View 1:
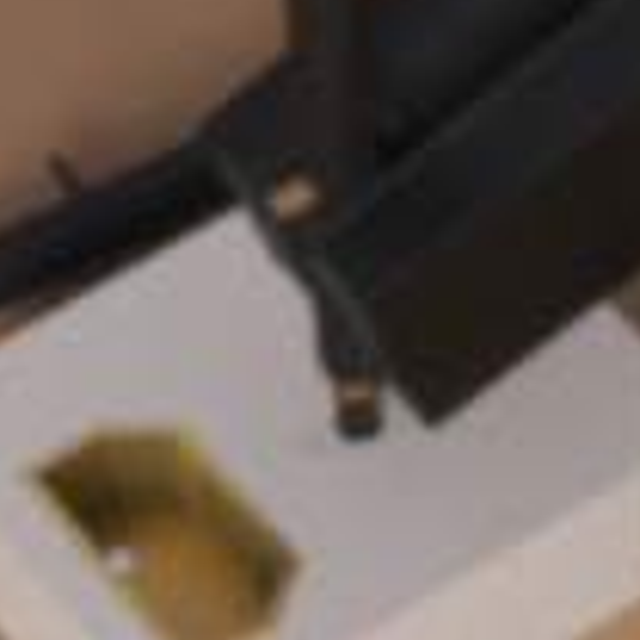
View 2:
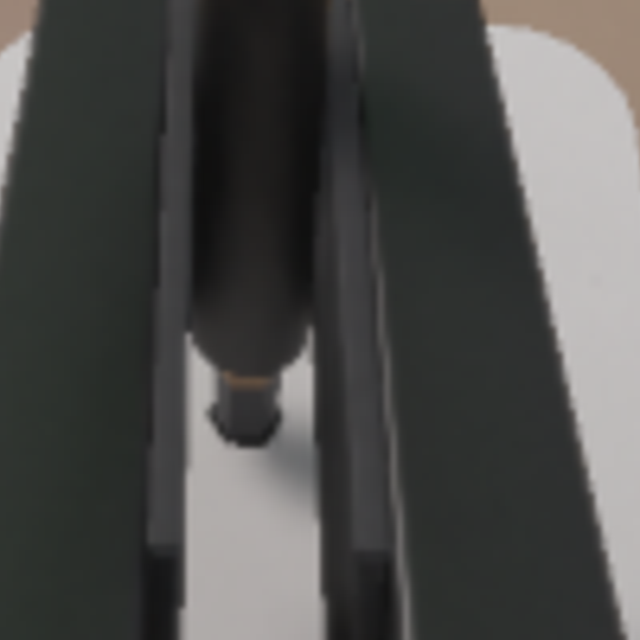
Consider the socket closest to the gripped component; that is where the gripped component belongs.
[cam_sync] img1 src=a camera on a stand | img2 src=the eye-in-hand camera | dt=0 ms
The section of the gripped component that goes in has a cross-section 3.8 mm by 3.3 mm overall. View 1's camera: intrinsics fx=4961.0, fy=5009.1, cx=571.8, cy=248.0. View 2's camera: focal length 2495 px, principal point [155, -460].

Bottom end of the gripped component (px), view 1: [359, 421]
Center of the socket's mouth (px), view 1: [359, 422]
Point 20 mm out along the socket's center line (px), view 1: [346, 262]
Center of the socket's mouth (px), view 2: [245, 414]
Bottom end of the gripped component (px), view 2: [245, 413]
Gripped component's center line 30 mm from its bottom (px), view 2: [260, 73]
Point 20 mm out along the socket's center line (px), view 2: [255, 199]
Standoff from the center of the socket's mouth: 0.2 mm
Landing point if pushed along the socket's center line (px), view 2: [245, 414]
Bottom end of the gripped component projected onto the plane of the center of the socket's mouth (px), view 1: [359, 422]
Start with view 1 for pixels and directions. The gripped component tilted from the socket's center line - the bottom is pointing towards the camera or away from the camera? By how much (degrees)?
0.0 deg
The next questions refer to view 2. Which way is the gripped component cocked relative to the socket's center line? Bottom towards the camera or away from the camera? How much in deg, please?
0.0 deg
